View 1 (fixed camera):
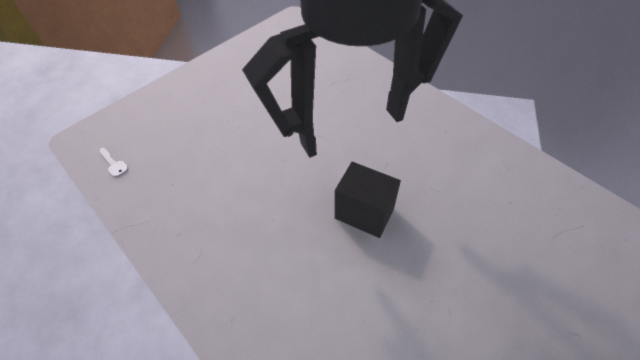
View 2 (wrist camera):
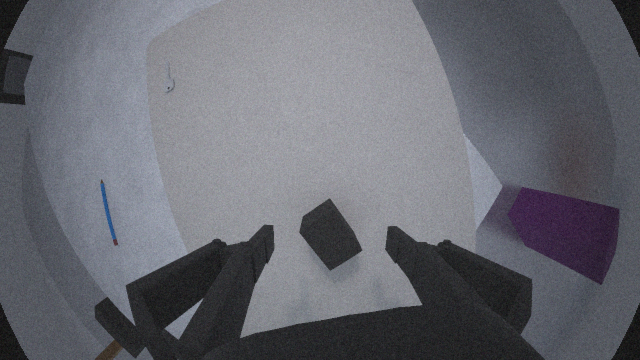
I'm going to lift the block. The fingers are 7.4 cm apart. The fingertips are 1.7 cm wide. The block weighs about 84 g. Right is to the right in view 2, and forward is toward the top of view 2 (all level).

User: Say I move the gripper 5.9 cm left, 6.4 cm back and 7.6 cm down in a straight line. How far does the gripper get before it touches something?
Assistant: About 7.7 cm
